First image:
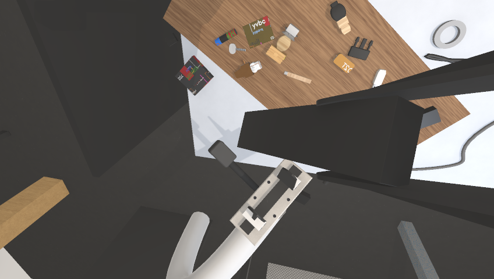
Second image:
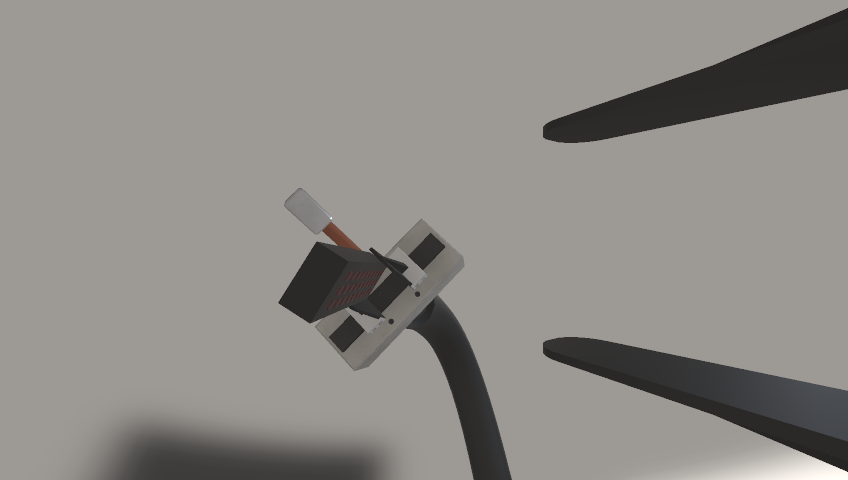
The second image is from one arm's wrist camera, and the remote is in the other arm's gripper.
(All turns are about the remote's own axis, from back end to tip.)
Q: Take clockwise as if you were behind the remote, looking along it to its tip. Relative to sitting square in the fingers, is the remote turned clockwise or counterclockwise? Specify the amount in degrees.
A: 12 deg clockwise
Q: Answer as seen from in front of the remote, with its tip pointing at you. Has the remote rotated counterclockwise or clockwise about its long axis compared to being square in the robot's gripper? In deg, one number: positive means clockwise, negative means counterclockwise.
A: -12
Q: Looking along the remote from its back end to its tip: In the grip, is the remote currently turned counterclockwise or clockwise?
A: clockwise
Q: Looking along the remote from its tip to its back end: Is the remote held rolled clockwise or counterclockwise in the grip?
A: counterclockwise
